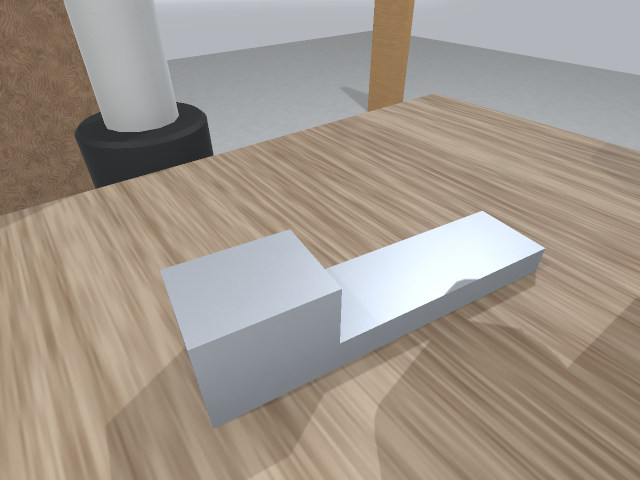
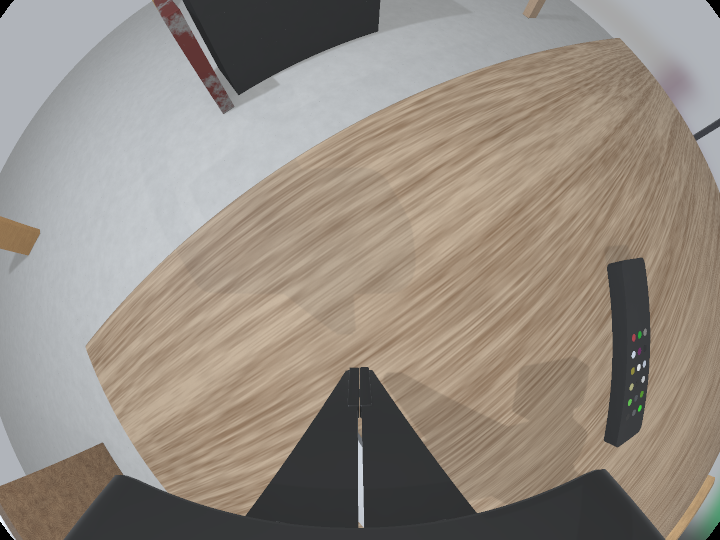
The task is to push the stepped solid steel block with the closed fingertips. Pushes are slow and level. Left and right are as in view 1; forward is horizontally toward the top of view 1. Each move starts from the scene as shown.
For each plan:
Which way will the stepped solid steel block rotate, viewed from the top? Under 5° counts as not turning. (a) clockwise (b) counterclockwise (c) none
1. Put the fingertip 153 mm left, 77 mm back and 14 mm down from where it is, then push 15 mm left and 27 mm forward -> a
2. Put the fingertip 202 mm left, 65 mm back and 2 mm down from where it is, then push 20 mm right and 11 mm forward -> c
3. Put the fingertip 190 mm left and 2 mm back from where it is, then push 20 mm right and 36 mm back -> b
